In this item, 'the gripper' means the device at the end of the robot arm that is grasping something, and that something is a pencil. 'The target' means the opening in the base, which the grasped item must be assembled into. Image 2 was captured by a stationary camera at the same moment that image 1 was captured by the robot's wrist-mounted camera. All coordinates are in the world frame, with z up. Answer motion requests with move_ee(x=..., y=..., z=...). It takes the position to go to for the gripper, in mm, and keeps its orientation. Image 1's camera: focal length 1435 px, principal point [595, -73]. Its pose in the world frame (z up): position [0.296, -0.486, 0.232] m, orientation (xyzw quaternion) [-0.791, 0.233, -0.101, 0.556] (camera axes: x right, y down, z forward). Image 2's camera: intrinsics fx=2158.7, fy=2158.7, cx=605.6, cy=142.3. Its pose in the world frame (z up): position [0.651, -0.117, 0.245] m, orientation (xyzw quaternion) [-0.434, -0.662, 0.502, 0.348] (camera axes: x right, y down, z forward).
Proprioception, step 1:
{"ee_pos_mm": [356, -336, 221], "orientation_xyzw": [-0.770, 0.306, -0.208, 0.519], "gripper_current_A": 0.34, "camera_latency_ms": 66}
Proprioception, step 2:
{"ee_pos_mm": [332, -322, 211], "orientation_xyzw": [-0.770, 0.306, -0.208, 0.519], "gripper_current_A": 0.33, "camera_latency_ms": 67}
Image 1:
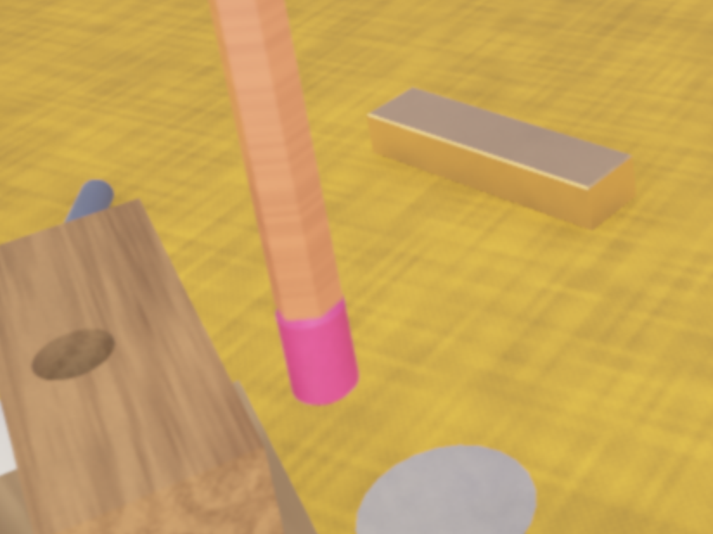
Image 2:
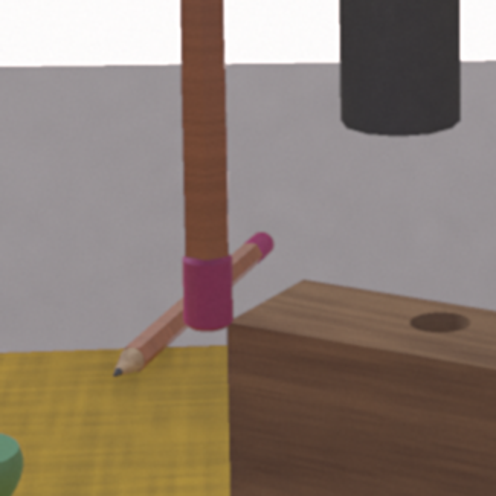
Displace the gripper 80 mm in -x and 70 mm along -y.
move_ee(x=252, y=-392, z=211)
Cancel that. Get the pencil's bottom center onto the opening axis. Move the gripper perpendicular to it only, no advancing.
move_ee(x=304, y=-288, z=211)
